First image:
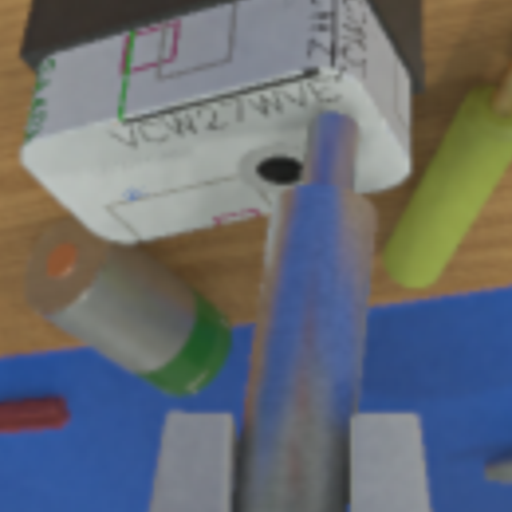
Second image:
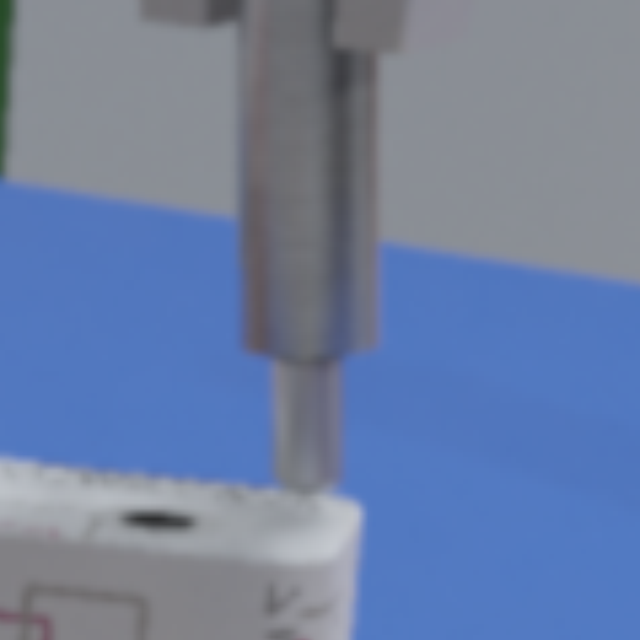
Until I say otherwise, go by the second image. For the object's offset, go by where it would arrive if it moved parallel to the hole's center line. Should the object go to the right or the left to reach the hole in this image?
The left
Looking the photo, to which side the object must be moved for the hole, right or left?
Left
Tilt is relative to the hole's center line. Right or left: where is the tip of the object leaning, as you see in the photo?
right
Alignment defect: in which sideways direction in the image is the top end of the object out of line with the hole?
Left
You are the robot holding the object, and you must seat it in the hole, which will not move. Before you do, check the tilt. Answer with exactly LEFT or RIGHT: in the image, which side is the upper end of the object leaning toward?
LEFT
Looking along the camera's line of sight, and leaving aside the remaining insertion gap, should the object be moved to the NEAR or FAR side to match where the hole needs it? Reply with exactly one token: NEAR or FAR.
NEAR
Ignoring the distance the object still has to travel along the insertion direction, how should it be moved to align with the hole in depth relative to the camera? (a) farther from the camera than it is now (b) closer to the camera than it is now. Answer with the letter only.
b
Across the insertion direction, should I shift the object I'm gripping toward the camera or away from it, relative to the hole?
I should shift it toward the camera.
